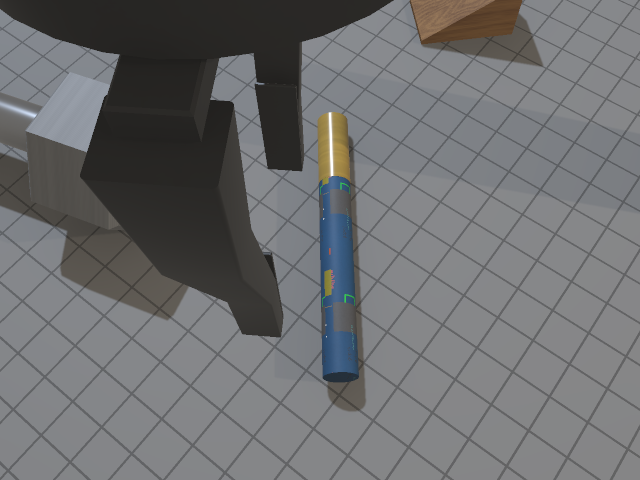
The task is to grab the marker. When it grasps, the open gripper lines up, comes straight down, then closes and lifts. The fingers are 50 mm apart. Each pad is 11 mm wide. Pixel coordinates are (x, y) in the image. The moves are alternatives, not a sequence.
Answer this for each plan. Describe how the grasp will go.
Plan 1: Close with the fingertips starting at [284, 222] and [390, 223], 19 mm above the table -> The fingers miss it, and close on air.
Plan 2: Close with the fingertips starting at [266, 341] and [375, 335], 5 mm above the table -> It's held firmly, and lifts cleanly.
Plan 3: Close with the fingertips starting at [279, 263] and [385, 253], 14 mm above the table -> It slips out of the fingers as they lift.
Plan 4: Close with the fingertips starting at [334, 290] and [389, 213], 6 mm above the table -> A finger hits the marker on the way in.
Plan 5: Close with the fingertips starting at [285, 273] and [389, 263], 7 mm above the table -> It's held firmly, and lifts cleanly.
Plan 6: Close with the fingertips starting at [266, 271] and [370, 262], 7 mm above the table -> It's held firmly, and lifts cleanly.
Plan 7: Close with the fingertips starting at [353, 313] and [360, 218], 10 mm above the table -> A finger hits the marker on the way in.
